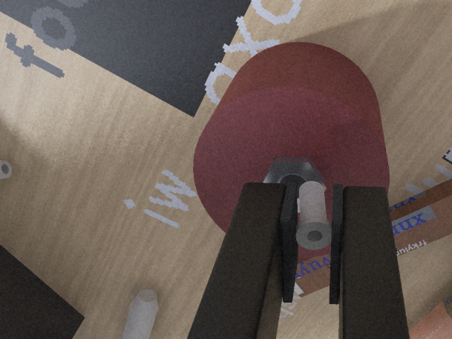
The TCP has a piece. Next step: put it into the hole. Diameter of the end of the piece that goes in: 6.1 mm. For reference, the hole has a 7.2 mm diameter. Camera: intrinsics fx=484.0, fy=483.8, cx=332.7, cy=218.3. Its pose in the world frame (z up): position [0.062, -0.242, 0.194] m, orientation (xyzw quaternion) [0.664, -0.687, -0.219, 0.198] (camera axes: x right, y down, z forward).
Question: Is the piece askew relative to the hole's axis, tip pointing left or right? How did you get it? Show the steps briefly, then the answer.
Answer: Tip at (311, 191)
10 mm back along its center line: (313, 217)
If it were straight, that would be at (308, 213)
The difference has a component of 4.8 px right
At about 4.39 px/mm, that's 4.8 / 4.39 = 1.1 mm
Its rear end leans asin(1.1 / 10) = 6° that way, so its tip points left
=> Left

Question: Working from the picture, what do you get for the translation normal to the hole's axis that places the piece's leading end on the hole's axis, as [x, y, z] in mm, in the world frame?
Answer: [-1.1, 4.9, 0.0]

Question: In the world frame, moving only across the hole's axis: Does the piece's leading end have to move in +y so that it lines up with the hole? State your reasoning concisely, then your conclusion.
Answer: Move right ≈ -4.6 mm, along [-0.19, -0.98, 0.00]
Move away from the camera ≈ 2.0 mm, along [-0.98, 0.19, 0.00]
y: -4.6 × -0.98 + 2.0 × 0.19 = 4.9 mm
=> Yes

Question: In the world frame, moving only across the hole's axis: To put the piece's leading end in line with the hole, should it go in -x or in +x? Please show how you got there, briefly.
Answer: Move right ≈ -4.6 mm, along [-0.19, -0.98, 0.00]
Move away from the camera ≈ 2.0 mm, along [-0.98, 0.19, 0.00]
x: -4.6 × -0.19 + 2.0 × -0.98 = -1.1 mm
=> -x

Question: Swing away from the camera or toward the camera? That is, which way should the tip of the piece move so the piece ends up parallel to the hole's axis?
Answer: Away

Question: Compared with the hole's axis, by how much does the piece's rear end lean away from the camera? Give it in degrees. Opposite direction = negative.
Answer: 5

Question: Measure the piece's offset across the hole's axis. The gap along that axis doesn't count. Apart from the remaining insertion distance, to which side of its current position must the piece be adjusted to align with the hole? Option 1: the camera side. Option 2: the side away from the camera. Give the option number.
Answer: 2

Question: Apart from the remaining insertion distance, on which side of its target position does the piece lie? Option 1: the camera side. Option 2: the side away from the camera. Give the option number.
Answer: 1

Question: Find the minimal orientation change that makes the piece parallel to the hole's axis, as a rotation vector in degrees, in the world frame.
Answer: [-5, 6, 0]
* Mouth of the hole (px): (293, 188)
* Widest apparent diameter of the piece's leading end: 25 px
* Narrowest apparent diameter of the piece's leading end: 20 px
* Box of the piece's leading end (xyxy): [299, 181, 323, 200]
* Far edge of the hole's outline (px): (291, 200)
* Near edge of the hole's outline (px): (294, 176)
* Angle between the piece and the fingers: 10°
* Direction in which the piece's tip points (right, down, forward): [-0.08, -0.64, 0.76]
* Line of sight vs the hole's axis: 31°
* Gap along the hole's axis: 3.3 mm
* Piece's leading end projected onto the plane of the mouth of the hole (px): (312, 184)
